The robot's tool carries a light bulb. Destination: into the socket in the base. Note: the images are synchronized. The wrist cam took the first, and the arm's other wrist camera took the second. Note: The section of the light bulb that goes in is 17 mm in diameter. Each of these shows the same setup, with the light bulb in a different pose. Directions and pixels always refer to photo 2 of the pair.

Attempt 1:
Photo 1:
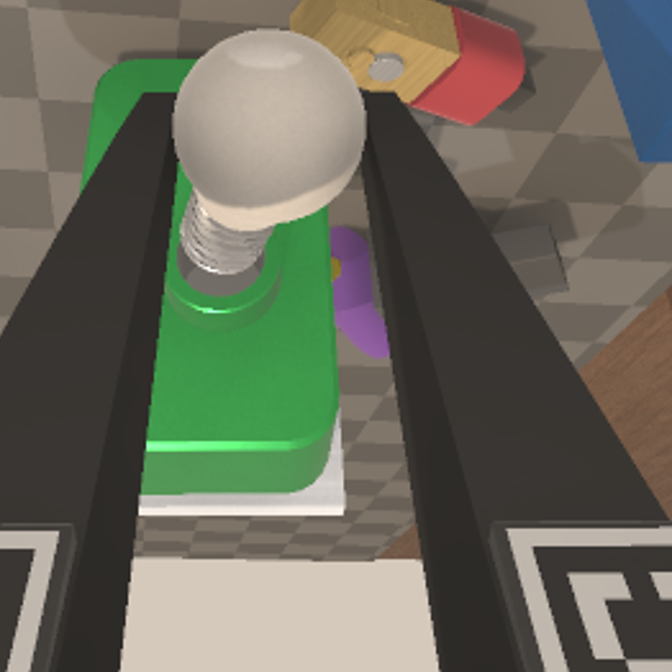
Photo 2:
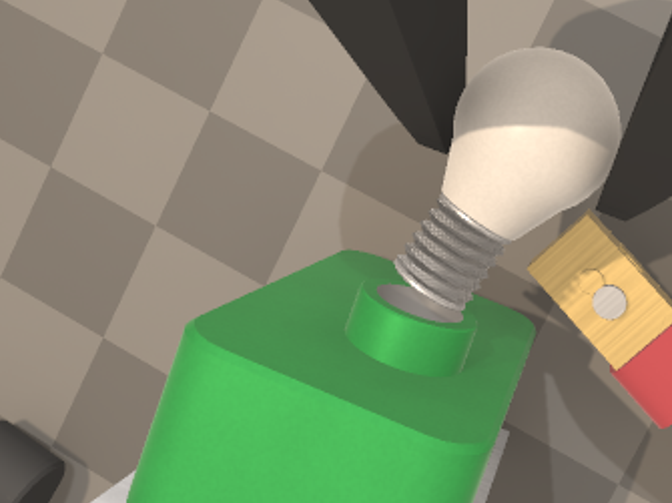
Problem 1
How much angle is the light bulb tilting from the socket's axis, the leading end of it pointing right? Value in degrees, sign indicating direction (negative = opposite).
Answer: -14.9

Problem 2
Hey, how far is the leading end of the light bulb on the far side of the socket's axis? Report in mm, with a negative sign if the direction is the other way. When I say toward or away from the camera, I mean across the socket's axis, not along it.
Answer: 2.1
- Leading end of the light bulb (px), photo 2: (428, 286)
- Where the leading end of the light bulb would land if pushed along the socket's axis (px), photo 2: (423, 300)
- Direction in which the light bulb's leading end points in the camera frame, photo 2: [-0.57, 0.82, 0.05]
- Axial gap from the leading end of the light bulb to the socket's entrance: 3.0 mm

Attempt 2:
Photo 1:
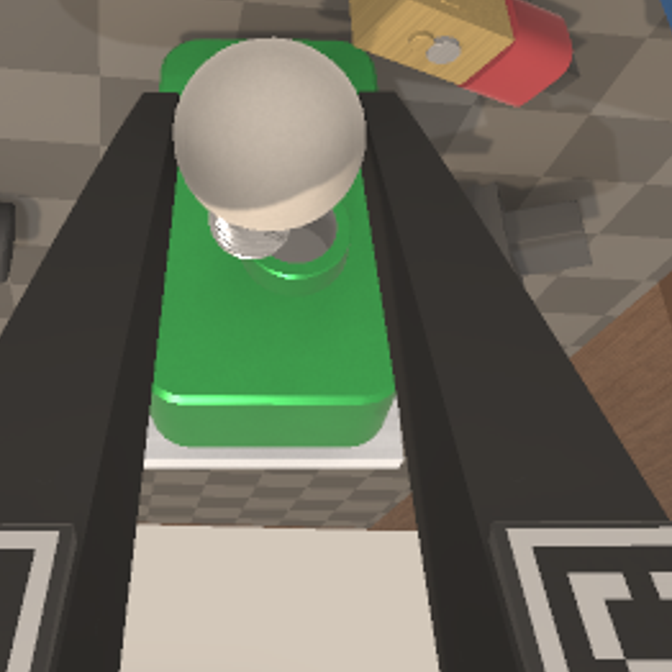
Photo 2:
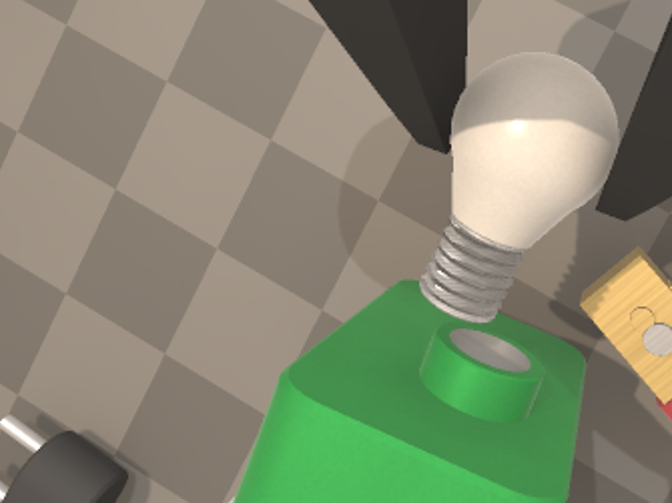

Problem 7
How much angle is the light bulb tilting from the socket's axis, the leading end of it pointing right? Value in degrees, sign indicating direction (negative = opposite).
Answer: -4.1

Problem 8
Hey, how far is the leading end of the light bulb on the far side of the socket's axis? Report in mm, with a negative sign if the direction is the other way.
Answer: -2.5
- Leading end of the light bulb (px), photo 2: (456, 301)
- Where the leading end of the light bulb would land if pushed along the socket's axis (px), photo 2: (443, 335)
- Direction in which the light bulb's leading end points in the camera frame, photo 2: [-0.41, 0.89, 0.19]
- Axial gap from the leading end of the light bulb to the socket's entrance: 7.4 mm

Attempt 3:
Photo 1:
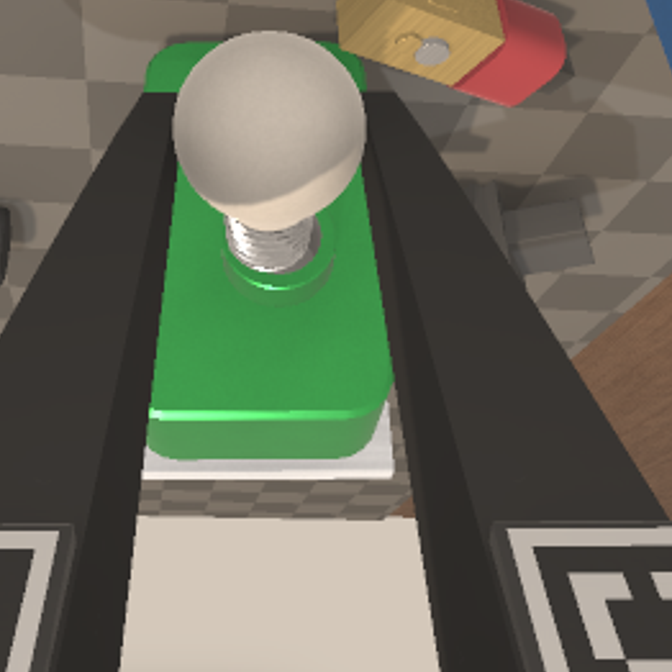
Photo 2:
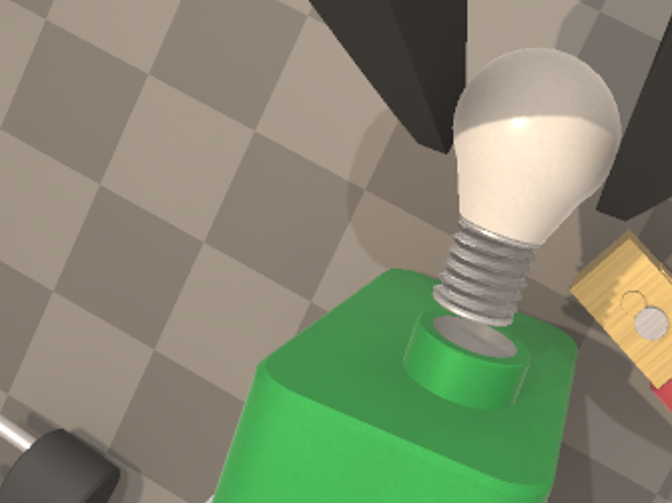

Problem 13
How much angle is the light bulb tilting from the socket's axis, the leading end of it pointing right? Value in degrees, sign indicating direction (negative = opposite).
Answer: -0.1

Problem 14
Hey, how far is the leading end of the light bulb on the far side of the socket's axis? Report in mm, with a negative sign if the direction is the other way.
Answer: -2.9
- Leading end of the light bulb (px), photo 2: (471, 309)
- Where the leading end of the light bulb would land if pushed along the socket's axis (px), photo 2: (461, 336)
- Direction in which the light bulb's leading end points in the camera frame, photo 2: [-0.34, 0.94, 0.06]
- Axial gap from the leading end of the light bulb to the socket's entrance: 5.7 mm

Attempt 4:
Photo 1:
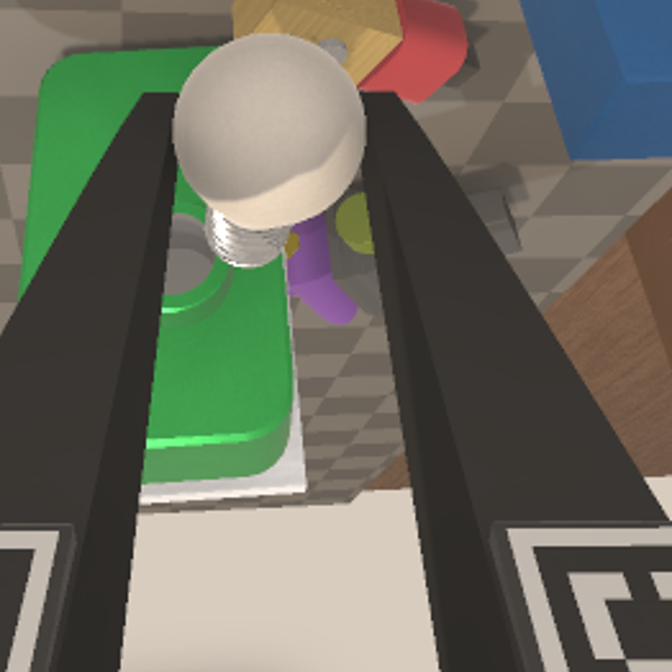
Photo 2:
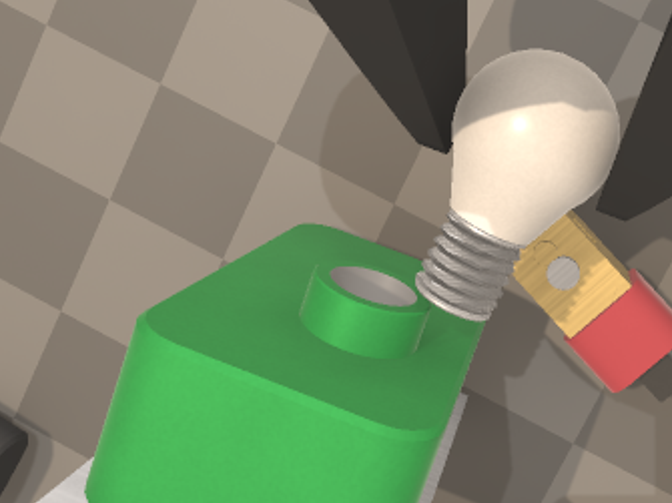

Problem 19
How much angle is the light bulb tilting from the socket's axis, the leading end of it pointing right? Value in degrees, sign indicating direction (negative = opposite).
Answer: -6.9

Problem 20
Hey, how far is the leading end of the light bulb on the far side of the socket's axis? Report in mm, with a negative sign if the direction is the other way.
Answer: 1.4
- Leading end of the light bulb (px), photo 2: (451, 299)
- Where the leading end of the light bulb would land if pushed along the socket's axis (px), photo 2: (448, 308)
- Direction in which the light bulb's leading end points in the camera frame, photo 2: [-0.44, 0.89, 0.11]
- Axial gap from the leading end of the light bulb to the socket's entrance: 1.9 mm
